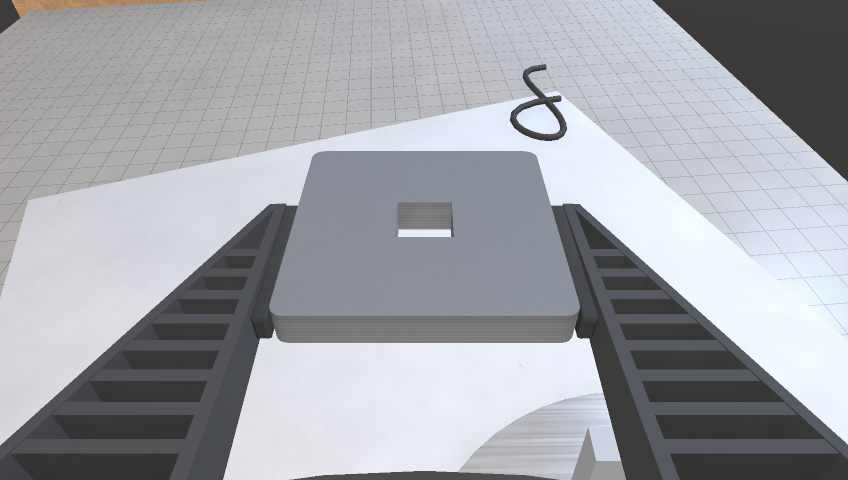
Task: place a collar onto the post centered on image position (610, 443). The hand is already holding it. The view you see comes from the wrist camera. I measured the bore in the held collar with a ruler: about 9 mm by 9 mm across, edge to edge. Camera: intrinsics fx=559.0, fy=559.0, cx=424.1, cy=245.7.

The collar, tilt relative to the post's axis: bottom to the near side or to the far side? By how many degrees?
near side, 2°
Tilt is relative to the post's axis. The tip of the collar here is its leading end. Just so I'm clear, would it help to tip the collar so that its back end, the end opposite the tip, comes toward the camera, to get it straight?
Yes
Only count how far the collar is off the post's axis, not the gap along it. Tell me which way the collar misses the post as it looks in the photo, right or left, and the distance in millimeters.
Left, 41 millimeters
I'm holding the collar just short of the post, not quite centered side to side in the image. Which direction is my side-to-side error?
Leftward.
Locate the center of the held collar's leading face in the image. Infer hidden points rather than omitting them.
(424, 246)
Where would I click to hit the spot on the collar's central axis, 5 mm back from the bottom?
(424, 222)
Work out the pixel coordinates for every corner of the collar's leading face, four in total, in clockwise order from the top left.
(317, 177), (531, 177), (575, 344), (273, 344)
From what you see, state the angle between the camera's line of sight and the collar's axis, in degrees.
49°
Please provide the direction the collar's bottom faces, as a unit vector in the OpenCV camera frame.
[0.00, 0.76, 0.65]
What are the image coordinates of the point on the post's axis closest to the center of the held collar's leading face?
(682, 255)
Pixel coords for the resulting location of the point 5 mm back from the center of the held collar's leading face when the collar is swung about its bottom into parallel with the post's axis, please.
(423, 223)
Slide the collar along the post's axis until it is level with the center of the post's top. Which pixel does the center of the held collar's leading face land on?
(432, 432)
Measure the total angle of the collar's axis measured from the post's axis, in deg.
3°
